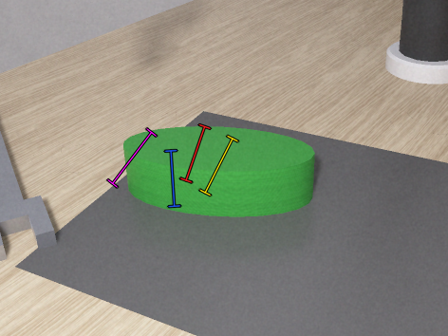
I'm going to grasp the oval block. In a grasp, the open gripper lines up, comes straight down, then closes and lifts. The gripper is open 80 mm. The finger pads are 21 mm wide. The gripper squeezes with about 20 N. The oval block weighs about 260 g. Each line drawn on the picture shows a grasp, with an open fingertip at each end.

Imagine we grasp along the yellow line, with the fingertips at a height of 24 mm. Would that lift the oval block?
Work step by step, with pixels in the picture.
Open fingertips: (205, 192) and (232, 138)
Way in: clear.
The fingers overlap it by 15 mm from their tips.
Width at the pads: 65 mm
Once gripped, the pads press on it head-on.
Weight: about 260 g
Center of mass: (218, 169), 1 mm horizontally from the middle of where it's gripped
The pads can hold that.
Answer: Yes
